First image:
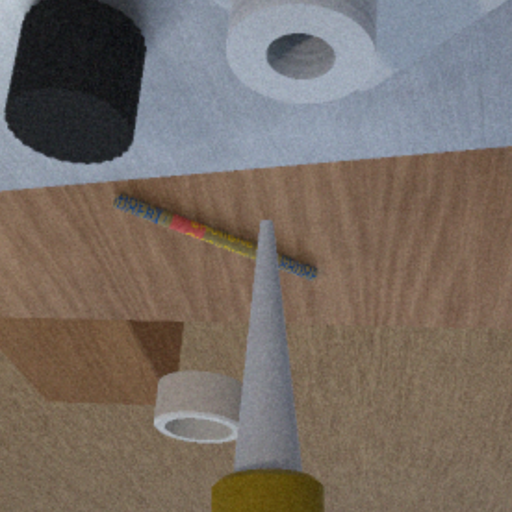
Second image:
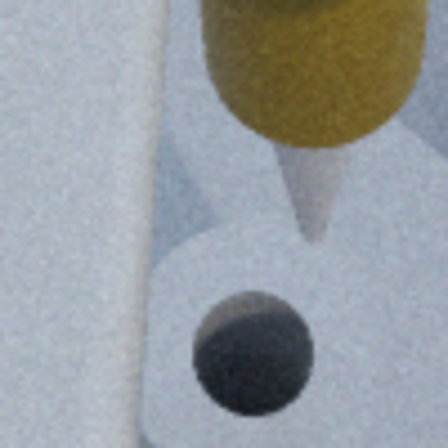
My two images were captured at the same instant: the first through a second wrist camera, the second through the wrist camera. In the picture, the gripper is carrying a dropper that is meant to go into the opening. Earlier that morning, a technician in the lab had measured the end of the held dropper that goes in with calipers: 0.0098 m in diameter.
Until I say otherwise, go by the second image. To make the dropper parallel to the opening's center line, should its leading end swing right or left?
left
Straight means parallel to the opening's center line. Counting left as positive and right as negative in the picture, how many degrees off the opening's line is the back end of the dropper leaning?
4°
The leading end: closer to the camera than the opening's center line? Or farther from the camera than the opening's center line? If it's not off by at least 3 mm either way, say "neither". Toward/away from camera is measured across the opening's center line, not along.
neither
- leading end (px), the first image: (266, 222)
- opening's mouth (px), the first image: (300, 57)
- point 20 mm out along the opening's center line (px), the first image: (292, 162)
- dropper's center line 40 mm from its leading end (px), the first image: (267, 476)
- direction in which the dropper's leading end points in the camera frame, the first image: [-0.01, -0.93, 0.36]
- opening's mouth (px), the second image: (253, 353)
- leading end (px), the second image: (313, 233)
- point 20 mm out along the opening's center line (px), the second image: (266, 288)
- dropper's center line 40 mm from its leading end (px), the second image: (313, 49)
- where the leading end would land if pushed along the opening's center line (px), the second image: (288, 336)
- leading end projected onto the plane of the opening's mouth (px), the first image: (280, 62)
